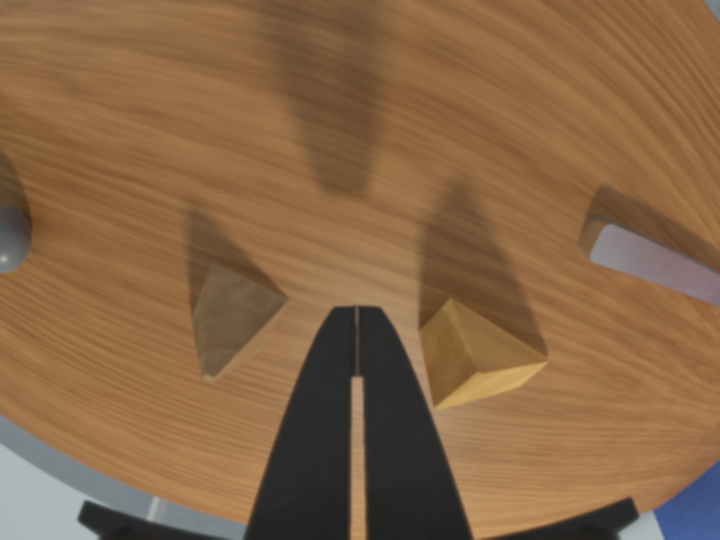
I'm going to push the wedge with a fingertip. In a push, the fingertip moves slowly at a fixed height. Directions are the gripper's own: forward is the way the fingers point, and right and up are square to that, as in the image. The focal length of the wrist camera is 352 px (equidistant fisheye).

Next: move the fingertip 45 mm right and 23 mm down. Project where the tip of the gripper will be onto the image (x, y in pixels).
(474, 355)

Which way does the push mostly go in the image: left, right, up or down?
right

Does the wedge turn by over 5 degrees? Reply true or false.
true
